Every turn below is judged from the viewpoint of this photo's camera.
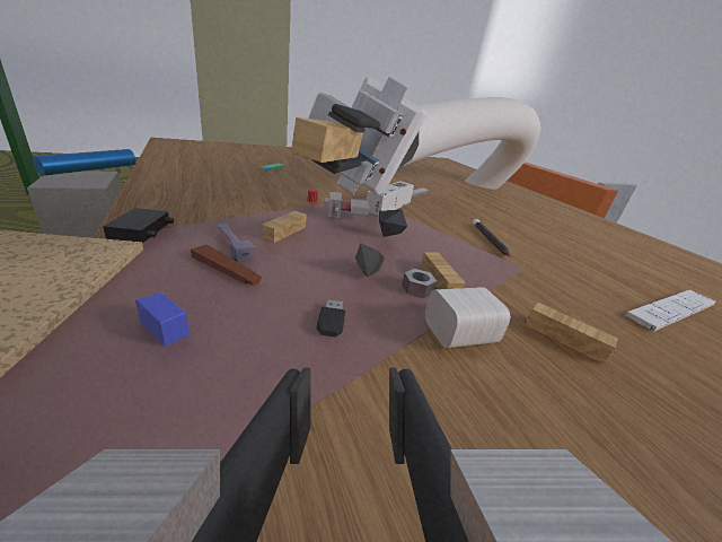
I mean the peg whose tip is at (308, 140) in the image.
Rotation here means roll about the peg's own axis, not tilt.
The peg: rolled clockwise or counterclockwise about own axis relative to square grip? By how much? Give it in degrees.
13.6° counterclockwise
